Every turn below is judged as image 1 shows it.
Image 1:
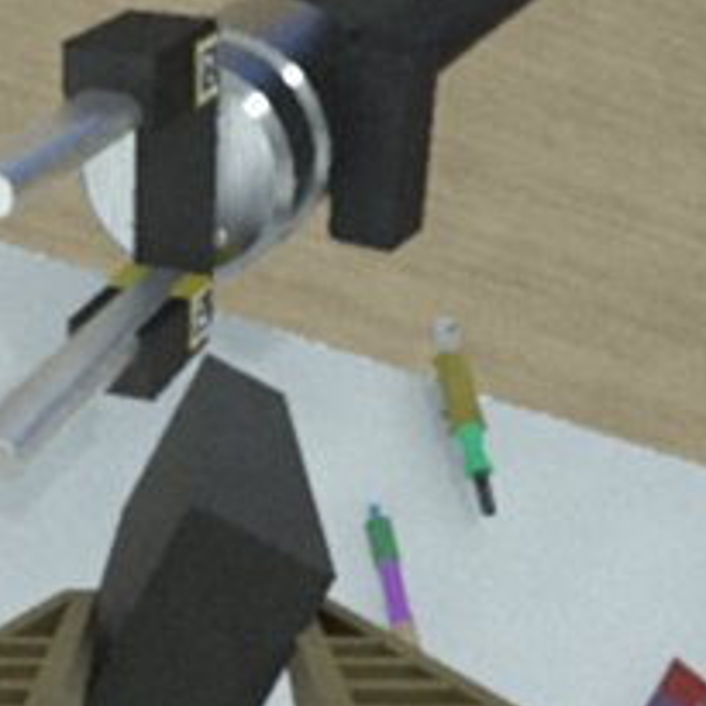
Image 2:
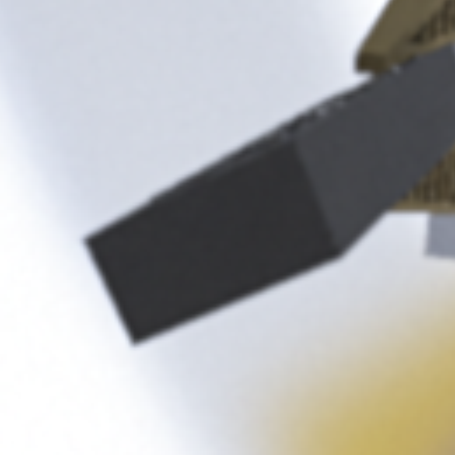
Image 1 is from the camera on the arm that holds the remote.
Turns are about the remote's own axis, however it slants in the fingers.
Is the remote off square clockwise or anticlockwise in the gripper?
clockwise
